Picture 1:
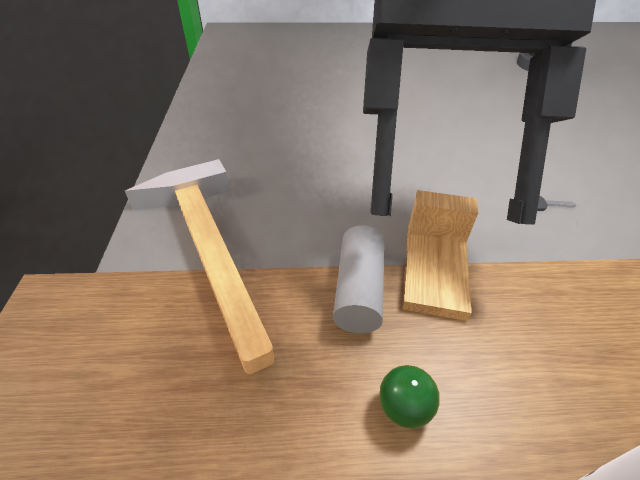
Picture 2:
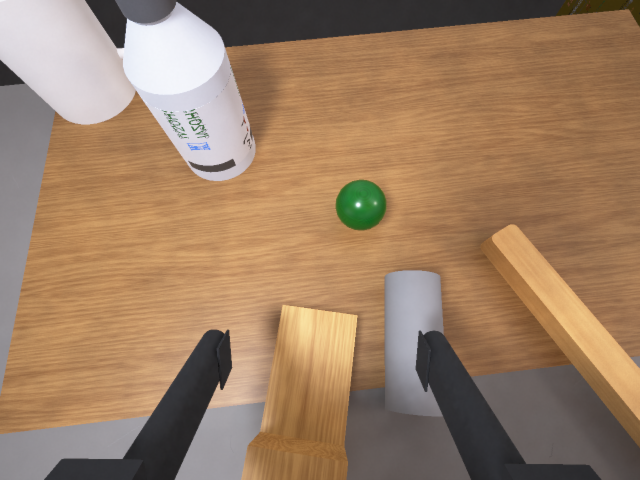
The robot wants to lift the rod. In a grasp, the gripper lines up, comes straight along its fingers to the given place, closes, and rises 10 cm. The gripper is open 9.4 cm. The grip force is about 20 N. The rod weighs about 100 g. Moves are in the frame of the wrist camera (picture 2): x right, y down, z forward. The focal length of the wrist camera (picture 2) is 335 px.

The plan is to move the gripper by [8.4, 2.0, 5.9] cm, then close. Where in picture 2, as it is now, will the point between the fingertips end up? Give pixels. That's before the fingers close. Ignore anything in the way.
[446, 349]

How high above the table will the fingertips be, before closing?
2.3 cm

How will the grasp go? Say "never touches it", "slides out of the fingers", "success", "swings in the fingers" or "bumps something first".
success
